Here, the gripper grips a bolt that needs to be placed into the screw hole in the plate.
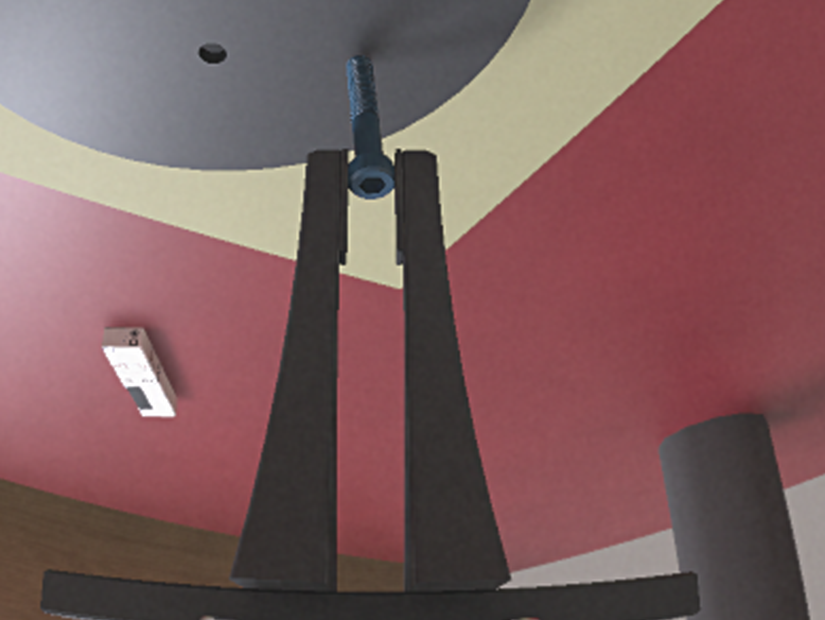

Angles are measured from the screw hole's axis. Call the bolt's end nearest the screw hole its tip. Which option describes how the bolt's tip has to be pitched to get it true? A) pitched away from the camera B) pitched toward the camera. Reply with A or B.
B
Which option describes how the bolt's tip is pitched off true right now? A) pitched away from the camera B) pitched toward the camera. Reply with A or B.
A
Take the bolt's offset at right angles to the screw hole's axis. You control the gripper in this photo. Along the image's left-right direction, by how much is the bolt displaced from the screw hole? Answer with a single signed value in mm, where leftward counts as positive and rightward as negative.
-27.9 mm
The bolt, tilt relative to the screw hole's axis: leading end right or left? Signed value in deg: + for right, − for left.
-2
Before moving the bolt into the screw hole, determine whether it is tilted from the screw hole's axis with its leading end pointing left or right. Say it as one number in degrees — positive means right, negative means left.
-2
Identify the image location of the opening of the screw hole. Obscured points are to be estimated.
x=212, y=53
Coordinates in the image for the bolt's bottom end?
x=359, y=64
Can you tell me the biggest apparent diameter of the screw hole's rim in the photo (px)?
29
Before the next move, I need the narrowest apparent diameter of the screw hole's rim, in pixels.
21
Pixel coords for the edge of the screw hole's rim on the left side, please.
x=198, y=53
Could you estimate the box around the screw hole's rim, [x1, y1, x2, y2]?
[198, 43, 226, 64]
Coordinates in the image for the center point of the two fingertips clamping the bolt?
x=371, y=157
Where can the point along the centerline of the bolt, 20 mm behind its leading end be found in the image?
x=367, y=137
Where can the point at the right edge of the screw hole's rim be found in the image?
x=226, y=54
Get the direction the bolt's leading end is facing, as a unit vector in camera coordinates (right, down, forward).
[-0.09, -0.71, 0.69]
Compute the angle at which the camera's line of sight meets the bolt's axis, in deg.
39
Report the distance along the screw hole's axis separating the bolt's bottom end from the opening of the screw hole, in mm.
1.9
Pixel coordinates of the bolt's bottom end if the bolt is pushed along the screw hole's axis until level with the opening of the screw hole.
x=359, y=57
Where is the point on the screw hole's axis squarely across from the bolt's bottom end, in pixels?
x=211, y=60
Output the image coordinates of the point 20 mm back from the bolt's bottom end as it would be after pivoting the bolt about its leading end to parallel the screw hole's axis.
x=362, y=145
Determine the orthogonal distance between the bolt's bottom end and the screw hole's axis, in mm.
27.9
